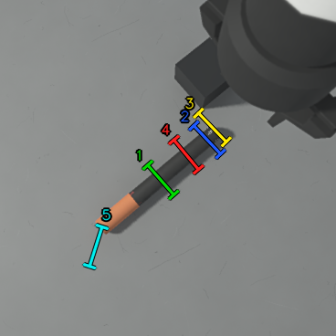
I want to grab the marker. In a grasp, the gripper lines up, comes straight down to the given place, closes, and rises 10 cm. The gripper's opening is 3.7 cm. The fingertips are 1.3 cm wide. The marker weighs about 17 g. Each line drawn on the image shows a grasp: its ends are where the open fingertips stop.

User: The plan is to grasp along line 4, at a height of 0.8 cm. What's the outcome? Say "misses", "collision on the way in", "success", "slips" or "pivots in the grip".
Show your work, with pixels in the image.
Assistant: Open fingertips: [173, 139] and [198, 169]
Way in: clear.
The fingers overlap it by 0.8 cm from their tips.
Width at the pads: 1.5 cm
Once gripped, the pads press on it head-on.
Weight: about 17 g
Center of mass: [158, 179], 3.6 cm horizontally from the middle of where it's gripped
The pads can hold that.
Answer: success
